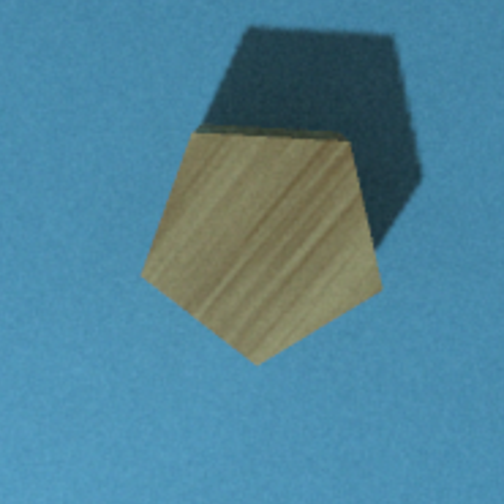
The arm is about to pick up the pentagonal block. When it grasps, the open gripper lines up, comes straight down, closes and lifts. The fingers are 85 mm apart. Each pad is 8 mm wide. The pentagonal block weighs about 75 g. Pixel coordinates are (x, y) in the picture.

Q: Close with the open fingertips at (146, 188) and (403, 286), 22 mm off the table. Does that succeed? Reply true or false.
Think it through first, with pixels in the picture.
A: Way in: clear.
The fingers overlap it by 15 mm from their tips.
Width at the pads: 67 mm
Once gripped, the pads press on it head-on.
Weight: about 75 g
Center of mass: (264, 232), 3 mm horizontally from the middle of where it's gripped
The pads can hold that.
Answer: true
